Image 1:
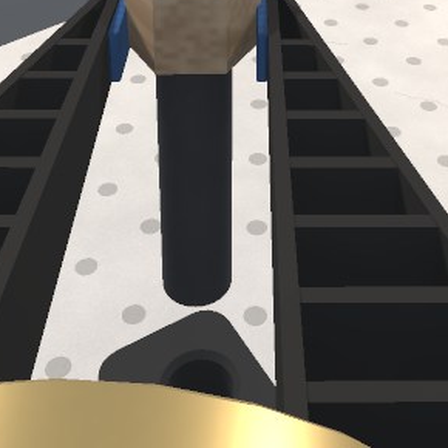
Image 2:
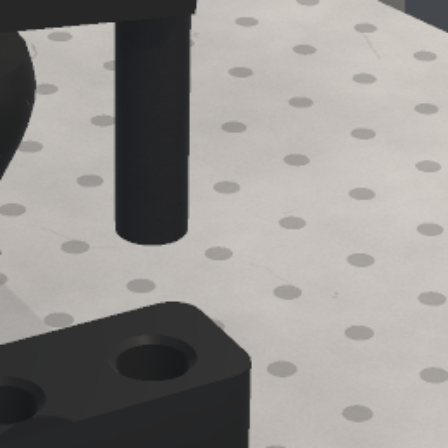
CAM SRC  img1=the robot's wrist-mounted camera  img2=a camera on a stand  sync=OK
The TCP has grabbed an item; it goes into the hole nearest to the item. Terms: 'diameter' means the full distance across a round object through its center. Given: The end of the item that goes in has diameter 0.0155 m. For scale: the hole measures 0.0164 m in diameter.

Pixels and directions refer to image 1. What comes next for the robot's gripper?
It's lined up and straight, so push it straight in.
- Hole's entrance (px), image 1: (199, 384)
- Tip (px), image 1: (197, 278)
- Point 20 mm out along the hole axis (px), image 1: (198, 320)
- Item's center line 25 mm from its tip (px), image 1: (195, 187)
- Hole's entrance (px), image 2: (152, 357)
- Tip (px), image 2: (151, 227)
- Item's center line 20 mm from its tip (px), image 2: (152, 145)
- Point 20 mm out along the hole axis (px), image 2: (153, 279)
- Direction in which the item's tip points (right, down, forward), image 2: [-0.09, 0.86, 0.50]
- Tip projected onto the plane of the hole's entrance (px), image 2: (150, 357)
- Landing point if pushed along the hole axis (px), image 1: (199, 386)
